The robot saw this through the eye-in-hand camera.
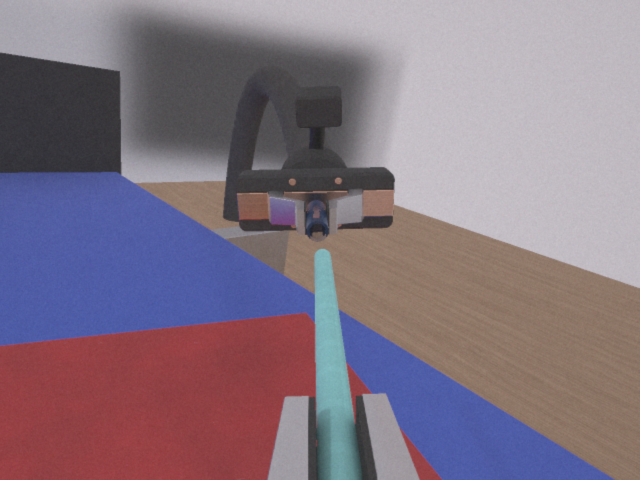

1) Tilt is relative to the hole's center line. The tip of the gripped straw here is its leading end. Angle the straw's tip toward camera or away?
toward

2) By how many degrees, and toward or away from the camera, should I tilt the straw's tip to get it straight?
5 degrees, toward the camera.

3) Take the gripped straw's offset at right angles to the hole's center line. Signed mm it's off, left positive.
-1.6 mm

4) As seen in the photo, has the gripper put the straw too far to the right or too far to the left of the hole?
It has put it too far to the right.

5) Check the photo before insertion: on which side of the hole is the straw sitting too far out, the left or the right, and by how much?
The right, 1.6 mm

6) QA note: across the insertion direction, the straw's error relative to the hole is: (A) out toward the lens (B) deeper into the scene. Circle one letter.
A

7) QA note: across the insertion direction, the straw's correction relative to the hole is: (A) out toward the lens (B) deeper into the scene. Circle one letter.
B
